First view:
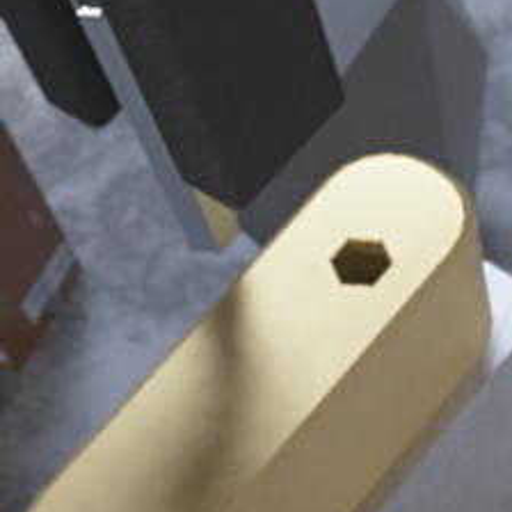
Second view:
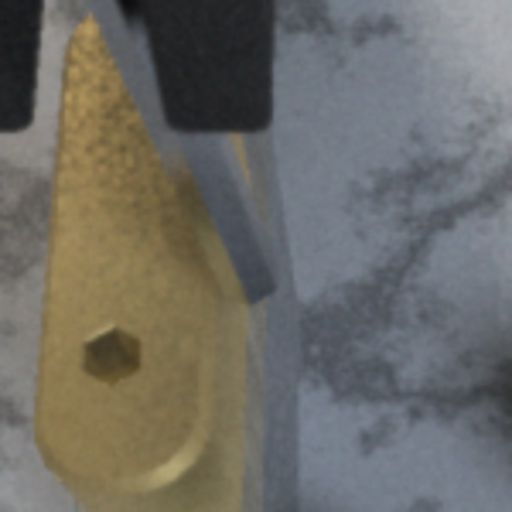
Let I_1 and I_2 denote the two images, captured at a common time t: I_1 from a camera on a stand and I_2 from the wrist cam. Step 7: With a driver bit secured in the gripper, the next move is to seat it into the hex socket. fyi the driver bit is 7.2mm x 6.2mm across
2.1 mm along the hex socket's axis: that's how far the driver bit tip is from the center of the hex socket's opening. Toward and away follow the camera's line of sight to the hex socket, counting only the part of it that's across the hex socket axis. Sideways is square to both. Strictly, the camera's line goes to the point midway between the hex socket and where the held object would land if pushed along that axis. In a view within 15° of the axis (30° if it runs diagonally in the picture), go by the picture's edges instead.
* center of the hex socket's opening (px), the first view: [361, 261]
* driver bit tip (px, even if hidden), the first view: [211, 230]
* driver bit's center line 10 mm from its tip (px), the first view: [197, 198]
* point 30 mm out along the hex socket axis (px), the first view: [319, 118]
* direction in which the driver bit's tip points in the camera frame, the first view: [-0.09, 0.31, 0.95]
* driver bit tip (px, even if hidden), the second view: [253, 283]
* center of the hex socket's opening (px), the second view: [111, 354]
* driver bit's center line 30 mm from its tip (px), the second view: [155, 53]
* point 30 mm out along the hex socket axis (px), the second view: [15, 176]
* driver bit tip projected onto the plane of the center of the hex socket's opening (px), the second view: [255, 294]
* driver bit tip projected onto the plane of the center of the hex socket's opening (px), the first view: [215, 239]

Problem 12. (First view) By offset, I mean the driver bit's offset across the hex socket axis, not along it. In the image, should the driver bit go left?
No

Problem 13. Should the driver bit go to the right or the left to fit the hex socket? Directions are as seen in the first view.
It should go to the right.

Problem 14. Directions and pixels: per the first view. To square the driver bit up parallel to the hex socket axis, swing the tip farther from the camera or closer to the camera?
closer

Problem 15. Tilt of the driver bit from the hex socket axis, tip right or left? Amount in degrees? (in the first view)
0°

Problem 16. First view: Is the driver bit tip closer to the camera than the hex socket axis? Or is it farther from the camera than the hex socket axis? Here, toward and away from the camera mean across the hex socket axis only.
farther

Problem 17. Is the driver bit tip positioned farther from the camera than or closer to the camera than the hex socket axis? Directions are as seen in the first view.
farther

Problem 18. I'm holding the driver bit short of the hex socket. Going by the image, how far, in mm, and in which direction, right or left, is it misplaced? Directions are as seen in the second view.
18.4 mm, right

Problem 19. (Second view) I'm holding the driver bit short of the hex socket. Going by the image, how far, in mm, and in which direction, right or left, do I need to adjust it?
18.4 mm, left

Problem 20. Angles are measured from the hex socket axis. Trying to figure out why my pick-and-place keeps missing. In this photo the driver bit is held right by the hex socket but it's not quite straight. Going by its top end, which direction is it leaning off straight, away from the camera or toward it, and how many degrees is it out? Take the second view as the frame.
Away from the camera, 9°
